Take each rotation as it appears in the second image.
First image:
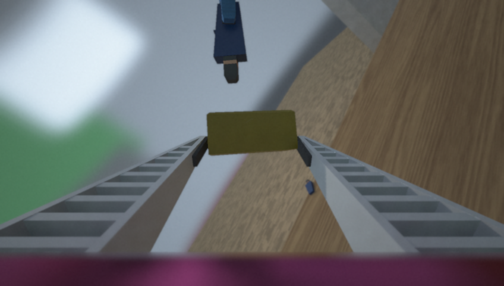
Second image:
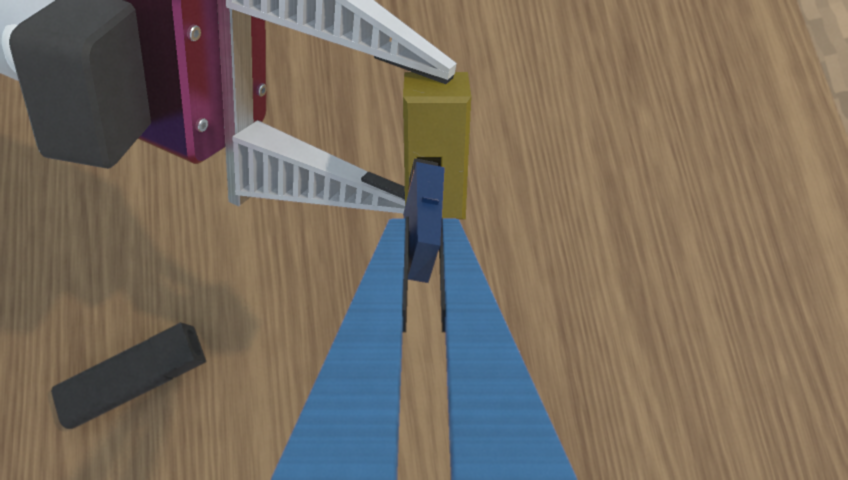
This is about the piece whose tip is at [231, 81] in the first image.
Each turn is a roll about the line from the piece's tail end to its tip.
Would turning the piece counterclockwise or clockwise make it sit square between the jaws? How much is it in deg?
12.9° counterclockwise
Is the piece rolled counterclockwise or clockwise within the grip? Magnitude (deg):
12.9° clockwise
